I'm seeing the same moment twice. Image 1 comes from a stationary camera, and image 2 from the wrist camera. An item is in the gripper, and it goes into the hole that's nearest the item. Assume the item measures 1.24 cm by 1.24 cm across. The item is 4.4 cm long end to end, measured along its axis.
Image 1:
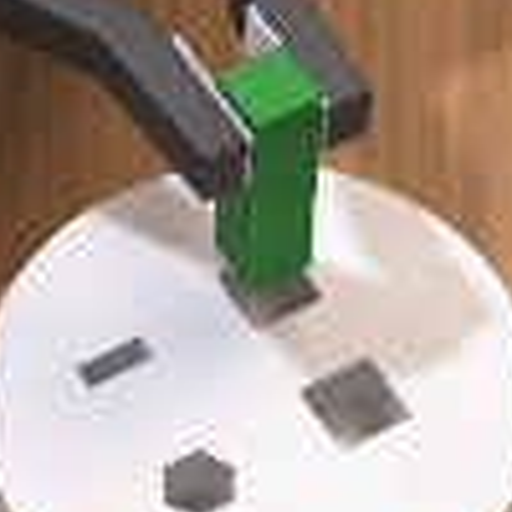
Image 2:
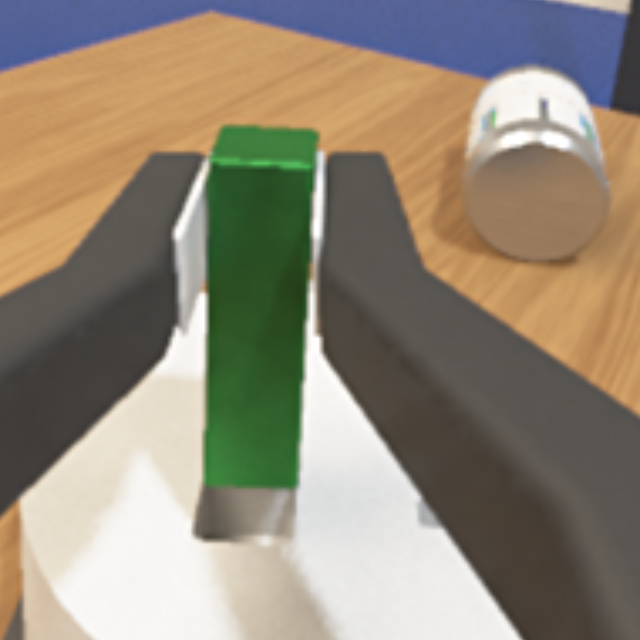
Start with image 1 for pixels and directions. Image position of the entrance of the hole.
(269, 286)
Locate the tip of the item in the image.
(263, 253)
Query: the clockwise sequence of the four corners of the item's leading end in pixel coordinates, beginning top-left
(211, 242), (275, 212), (315, 264), (250, 295)
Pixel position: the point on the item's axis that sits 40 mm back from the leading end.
(268, 100)
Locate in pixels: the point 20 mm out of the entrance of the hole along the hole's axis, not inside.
(272, 216)
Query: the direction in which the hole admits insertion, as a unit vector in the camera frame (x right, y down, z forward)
[-0.07, 0.60, 0.80]
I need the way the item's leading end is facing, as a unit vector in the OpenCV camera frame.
[-0.07, 0.61, 0.79]
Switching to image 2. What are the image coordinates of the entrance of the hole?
(246, 503)
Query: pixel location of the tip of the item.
(254, 454)
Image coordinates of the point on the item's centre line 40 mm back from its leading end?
(265, 173)
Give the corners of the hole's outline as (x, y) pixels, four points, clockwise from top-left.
(205, 464), (298, 470), (293, 546), (188, 540)
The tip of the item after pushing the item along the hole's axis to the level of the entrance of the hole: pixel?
(251, 509)
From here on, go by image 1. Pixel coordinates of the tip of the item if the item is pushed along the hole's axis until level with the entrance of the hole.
(262, 284)
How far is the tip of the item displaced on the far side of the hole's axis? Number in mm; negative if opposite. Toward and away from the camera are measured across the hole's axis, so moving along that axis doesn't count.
0
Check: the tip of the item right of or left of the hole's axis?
left
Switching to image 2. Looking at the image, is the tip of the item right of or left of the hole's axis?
right
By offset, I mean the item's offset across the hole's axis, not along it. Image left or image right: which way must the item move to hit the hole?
Image left
